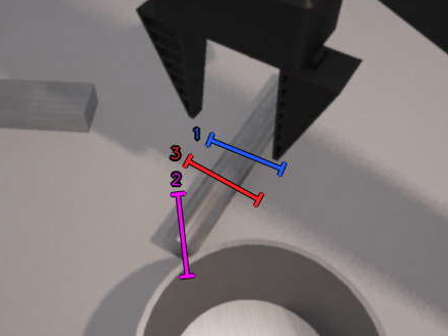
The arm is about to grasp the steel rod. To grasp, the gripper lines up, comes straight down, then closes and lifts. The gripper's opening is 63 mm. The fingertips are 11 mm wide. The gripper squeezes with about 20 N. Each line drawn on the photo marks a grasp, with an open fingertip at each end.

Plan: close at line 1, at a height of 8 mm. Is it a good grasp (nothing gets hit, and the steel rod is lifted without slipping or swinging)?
Yes
